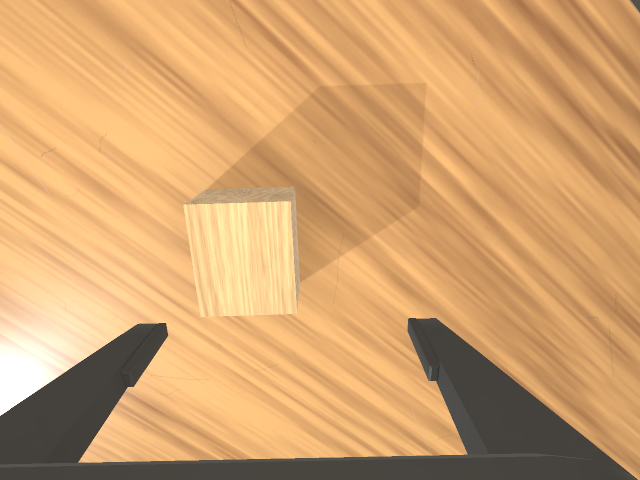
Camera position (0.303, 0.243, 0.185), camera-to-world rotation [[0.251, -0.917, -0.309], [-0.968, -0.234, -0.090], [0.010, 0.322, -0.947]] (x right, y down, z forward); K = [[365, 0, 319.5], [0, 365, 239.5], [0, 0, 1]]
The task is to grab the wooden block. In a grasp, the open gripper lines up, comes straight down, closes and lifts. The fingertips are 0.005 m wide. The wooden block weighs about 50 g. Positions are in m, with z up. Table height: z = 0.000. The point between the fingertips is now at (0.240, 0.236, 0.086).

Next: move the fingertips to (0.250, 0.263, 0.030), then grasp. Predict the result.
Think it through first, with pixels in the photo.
Open fingertips: (158, 227) and (327, 224)
Their height above the table: 0.030 m
Way in: clear.
The fingers overlap it by 0.004 m from their tips.
Width at the pads: 0.044 m
Once gripped, the pads press on it head-on.
Weight: about 50 g
Center of mass: (249, 249), 0.016 m horizontally from the middle of where it's gripped
The pads can hold that.
Answer: It's held firmly, and lifts cleanly.

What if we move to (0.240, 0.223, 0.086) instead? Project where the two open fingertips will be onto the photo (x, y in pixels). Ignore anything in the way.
(209, 341) and (446, 336)

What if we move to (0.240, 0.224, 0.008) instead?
(249, 250) and (394, 248)
